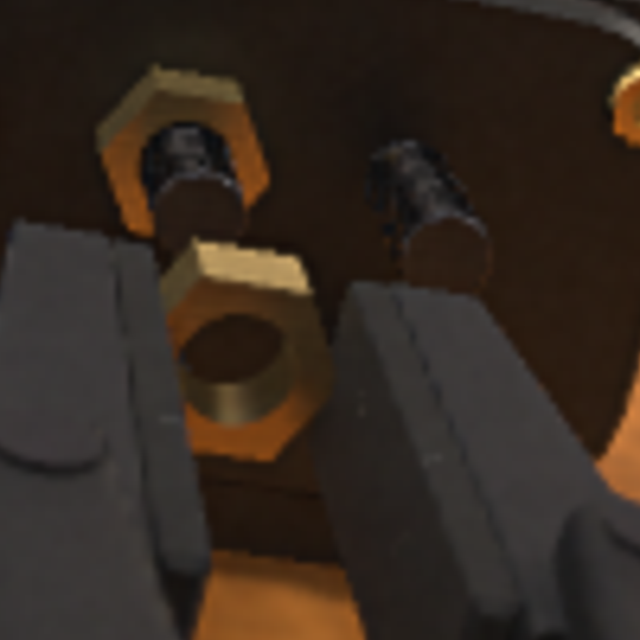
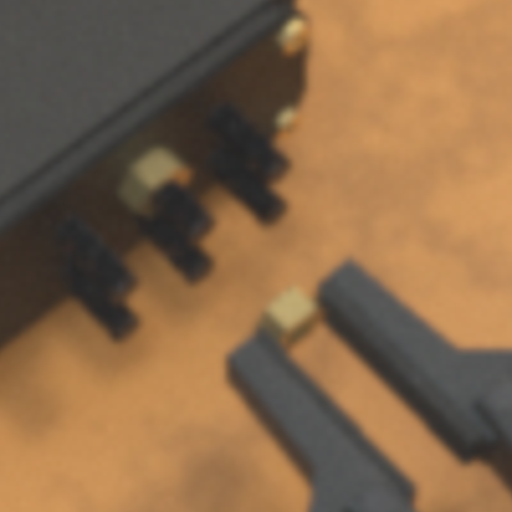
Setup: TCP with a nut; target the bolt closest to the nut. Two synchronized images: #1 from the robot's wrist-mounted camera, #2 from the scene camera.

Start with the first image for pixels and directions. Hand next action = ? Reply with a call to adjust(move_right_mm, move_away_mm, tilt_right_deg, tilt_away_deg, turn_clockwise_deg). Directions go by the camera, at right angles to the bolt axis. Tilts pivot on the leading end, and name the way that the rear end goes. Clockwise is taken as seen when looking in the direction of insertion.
adjust(0.1, -0.1, 0, 0, 0)
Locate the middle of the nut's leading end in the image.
[227, 331]
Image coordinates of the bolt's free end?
[199, 217]
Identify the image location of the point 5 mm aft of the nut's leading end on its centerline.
[236, 369]
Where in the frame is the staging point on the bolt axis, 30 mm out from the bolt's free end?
[254, 432]
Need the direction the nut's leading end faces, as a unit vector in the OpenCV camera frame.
[0.01, -0.36, 0.93]
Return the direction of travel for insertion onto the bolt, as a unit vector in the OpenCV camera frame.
[0.01, -0.36, 0.93]
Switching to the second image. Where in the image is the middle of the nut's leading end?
[278, 309]
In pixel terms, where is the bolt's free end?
[203, 232]
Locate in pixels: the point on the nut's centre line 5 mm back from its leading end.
[300, 331]
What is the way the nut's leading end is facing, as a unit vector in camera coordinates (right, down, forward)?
[-0.65, -0.68, 0.35]
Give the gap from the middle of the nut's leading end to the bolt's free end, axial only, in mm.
17.2
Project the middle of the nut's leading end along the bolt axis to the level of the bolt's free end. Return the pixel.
[203, 232]
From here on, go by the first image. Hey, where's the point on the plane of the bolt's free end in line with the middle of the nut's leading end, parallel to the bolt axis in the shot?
[198, 219]
